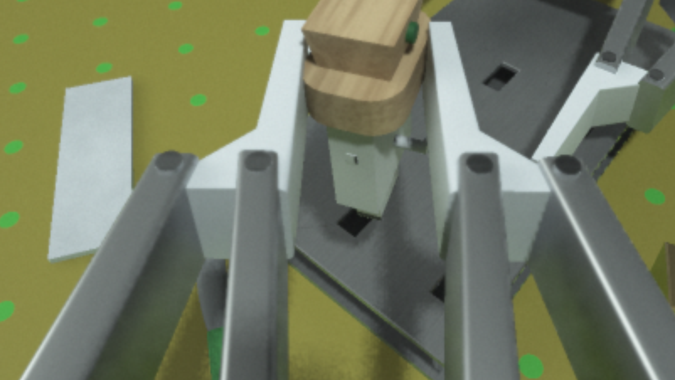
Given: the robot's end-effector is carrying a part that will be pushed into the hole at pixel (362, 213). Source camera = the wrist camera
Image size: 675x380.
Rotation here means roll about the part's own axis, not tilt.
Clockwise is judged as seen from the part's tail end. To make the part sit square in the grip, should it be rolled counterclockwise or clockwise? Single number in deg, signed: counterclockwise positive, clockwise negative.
20

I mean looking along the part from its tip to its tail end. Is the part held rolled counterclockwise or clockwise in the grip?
Counterclockwise

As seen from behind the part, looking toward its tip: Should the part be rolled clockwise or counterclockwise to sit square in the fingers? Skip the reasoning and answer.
Counterclockwise
